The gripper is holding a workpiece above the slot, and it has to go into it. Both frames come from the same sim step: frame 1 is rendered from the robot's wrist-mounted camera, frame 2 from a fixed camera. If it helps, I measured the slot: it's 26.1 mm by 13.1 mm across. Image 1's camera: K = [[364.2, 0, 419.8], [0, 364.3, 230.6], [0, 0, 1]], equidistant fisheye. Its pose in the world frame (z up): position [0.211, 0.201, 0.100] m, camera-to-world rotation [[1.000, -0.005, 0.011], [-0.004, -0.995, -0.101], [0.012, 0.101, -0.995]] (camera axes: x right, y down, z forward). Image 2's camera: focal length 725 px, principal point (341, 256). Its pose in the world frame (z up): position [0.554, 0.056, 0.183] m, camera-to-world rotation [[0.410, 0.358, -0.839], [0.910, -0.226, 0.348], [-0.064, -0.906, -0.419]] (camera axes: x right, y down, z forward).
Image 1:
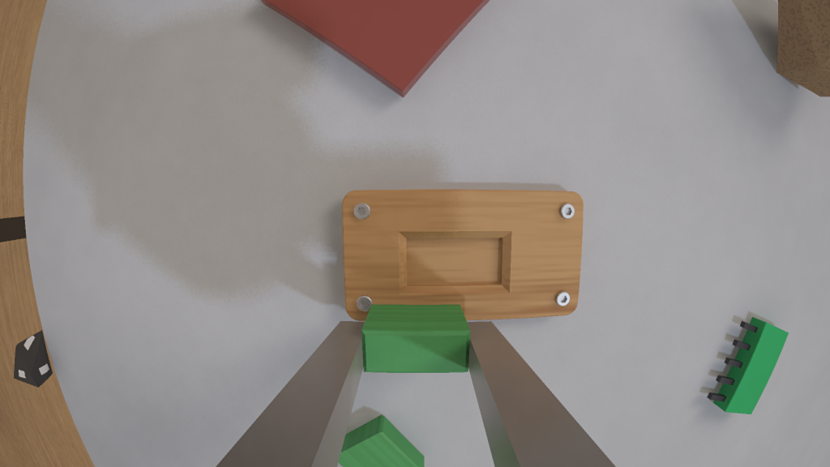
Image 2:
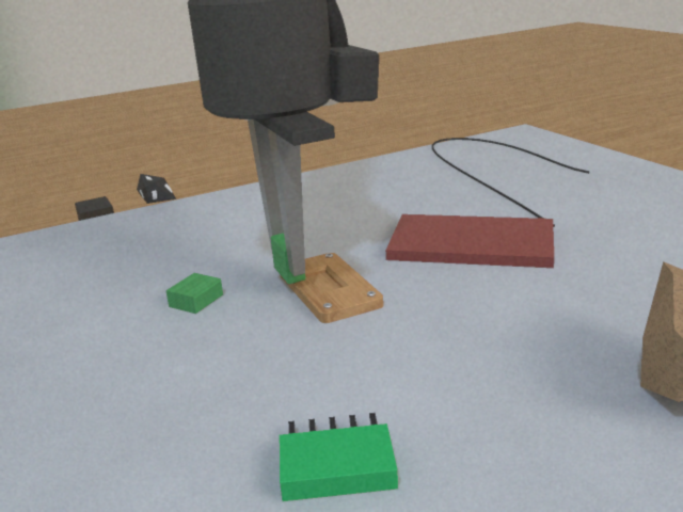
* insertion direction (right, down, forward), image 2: [0.06, 0.91, 0.42]
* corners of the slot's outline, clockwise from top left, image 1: (406, 239), (504, 238), (502, 286), (406, 287)
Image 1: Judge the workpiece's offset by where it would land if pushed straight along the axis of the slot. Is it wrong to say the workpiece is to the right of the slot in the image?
Yes
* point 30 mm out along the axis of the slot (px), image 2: (319, 228)
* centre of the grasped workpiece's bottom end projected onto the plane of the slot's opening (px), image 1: (415, 319)
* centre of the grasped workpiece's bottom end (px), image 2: (289, 274)
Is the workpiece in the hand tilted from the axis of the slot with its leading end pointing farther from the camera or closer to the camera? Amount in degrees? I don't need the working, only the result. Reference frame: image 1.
0.0°
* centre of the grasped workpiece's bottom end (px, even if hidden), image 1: (415, 321)
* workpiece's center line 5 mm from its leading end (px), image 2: (288, 266)
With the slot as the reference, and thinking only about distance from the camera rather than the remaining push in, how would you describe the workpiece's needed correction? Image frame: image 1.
Closer to the camera
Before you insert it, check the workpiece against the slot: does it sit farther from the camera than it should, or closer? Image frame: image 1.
Farther
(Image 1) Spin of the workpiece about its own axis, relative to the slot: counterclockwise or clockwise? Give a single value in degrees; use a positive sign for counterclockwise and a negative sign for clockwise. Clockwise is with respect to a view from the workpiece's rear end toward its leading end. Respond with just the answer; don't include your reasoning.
-0.5
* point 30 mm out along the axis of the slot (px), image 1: (473, 293)
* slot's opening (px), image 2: (323, 278)
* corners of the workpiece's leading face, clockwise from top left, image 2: (276, 269), (290, 265), (304, 280), (289, 284)
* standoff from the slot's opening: 2 mm
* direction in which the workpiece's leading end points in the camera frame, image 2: [0.06, 0.91, 0.42]
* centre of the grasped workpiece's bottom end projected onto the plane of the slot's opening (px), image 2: (290, 277)
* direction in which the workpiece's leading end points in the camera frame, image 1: [-0.01, -0.10, 0.99]
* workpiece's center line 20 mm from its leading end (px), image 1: (415, 353)
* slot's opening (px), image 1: (455, 263)
